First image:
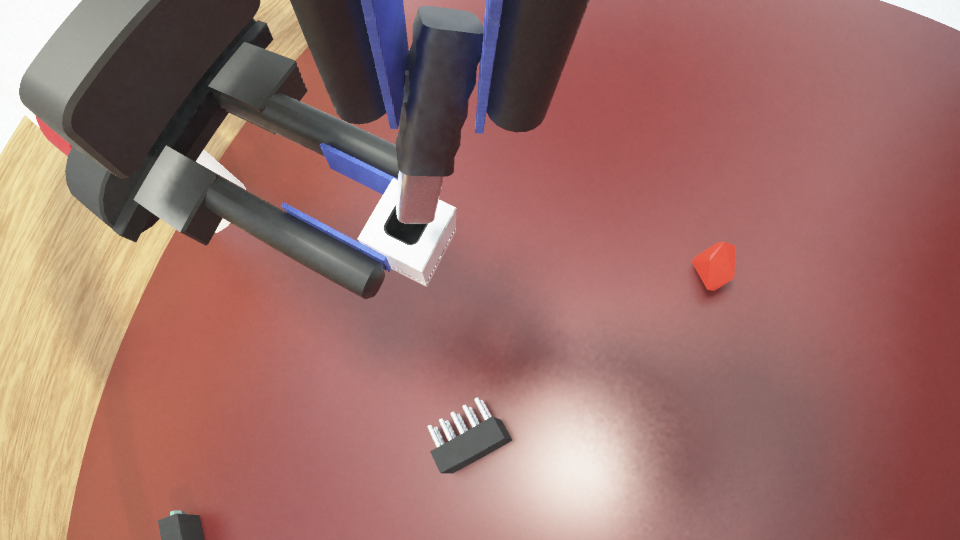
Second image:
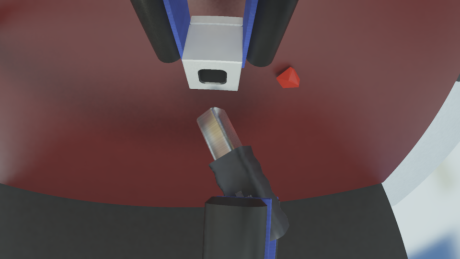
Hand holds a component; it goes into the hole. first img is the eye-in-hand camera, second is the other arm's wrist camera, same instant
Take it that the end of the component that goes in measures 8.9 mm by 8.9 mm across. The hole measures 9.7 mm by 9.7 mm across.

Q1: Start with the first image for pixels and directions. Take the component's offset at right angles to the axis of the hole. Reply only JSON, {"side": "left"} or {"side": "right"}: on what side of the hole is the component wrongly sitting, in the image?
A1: {"side": "right"}

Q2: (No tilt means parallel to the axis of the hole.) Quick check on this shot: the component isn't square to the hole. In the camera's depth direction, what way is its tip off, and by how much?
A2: Toward the camera, 23°

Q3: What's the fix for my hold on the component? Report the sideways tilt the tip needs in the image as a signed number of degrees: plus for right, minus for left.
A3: 17°

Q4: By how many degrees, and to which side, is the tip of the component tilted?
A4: 17° to the left

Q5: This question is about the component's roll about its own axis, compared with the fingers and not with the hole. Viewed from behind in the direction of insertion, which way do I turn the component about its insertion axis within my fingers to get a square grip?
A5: Clockwise

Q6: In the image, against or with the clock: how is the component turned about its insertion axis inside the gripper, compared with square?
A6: against the clock

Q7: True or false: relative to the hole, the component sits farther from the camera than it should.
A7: False

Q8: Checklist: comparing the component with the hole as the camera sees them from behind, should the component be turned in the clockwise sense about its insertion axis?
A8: Yes

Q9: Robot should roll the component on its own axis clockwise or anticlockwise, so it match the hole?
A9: clockwise
